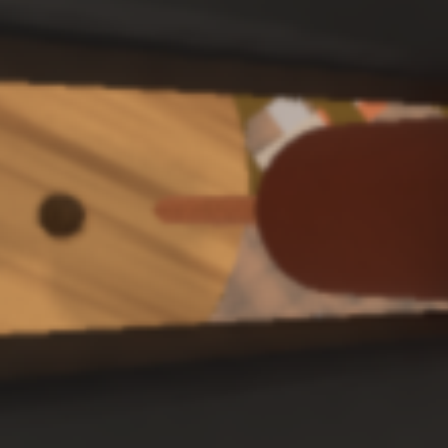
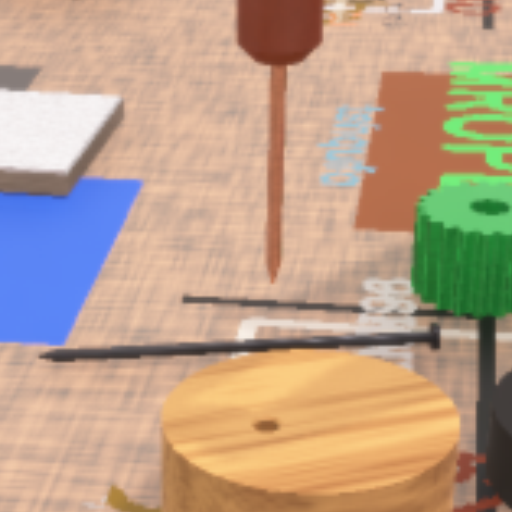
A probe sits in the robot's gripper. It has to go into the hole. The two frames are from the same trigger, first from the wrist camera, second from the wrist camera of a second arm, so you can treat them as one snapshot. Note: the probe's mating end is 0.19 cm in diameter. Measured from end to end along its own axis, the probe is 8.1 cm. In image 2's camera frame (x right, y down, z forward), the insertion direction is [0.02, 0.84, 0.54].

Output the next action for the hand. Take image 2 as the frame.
It's lined up and straight, so guide it straight in.
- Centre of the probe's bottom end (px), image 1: (154, 210)
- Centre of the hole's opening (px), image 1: (63, 215)
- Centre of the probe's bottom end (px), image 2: (272, 283)
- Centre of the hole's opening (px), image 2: (266, 424)
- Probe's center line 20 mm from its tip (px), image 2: (276, 126)
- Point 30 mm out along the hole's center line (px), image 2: (271, 205)
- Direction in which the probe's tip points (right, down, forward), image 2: [0.02, 0.84, 0.54]
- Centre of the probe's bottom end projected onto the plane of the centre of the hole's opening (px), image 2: (269, 424)
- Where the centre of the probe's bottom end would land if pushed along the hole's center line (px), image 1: (60, 211)
